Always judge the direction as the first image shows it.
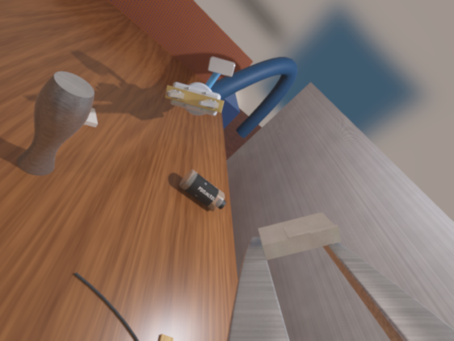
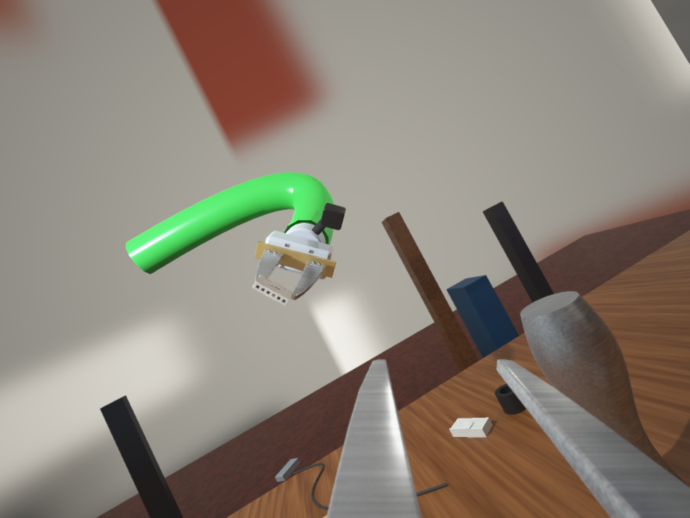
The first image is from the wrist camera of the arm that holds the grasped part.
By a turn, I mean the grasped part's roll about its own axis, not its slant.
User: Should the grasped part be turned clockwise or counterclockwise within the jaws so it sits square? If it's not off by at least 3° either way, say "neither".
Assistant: Clockwise
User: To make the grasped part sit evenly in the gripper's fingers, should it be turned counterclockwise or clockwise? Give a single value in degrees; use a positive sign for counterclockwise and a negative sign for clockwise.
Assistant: -16
